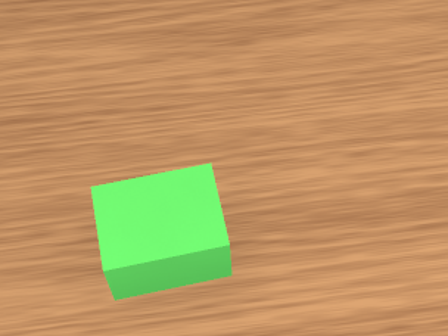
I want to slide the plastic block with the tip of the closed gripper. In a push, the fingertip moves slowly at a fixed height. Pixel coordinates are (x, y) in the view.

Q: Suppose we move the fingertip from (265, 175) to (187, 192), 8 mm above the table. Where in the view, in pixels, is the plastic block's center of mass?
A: (162, 232)

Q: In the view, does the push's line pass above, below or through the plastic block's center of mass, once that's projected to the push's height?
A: Above it

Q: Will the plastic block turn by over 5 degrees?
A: Yes.
